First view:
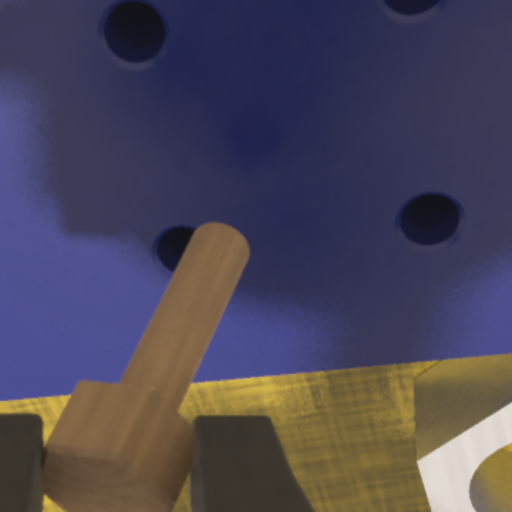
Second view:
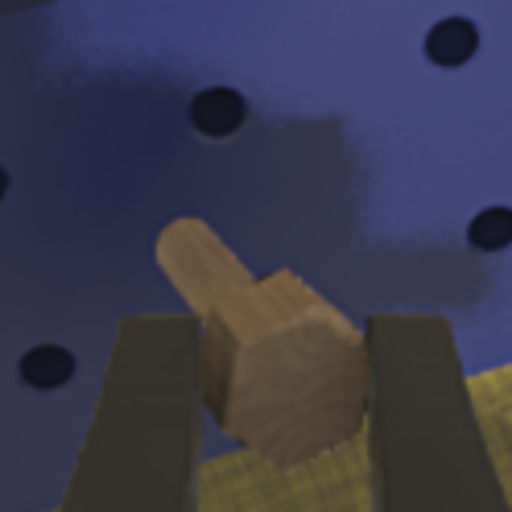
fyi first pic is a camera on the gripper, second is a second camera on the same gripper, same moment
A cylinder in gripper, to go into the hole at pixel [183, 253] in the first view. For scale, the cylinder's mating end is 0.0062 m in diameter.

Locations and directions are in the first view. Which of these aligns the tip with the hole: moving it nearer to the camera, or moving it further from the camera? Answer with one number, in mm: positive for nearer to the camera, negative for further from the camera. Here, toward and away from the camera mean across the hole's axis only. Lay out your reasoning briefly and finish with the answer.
The first view: tip at [220, 246], hole at [183, 253]
The second view: tip at [185, 247], hole at [219, 115]
Let g be the gap along the axis, d the offset away from the first view's camera, and s the offset to the right in the first view
s ≈ 3.9 mm
In the first view it looks -1.6 mm out along the axis: 0.53 g + 0.85 d - 0.02 s = -1.6
In the second view it looks 12.6 mm out along the axis: 0.48 g - 0.84 d - 0.25 s = 12.6
Solving: g = 12.0 mm, d = -9.3 mm
Answer: -9.3
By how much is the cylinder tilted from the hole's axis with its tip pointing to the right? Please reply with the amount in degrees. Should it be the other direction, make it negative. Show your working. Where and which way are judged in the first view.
Tip at [220, 246]
30 mm back along its center line: [115, 466]
If it were straight, that would be at [188, 430]
The difference has a component of 64.6 px to the left
At about 11.4 px/mm, that's 64.6 / 11.4 = 5.7 mm
Its rear end leans asin(5.7 / 30) = 11° that way, so its tip points to the right
Answer: 11
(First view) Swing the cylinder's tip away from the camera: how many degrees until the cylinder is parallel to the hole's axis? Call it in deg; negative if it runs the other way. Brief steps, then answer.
If it were straight, the cylinder would be seen about 31° from end-on
It's seen about 46° from end-on
Its rear end leans 46 - 31 = 15° further from the camera, so its tip points nearer to the camera
Answer: 15
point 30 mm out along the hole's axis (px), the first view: [147, 414]
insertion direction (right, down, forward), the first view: [0.16, -0.67, 0.72]
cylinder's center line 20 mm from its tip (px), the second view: [247, 324]
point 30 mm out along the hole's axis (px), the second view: [253, 273]
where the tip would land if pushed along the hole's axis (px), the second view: [177, 186]
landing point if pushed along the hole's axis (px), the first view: [231, 189]
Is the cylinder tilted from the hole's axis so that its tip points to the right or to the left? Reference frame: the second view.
left
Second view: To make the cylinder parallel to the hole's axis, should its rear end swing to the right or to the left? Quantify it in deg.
14° left
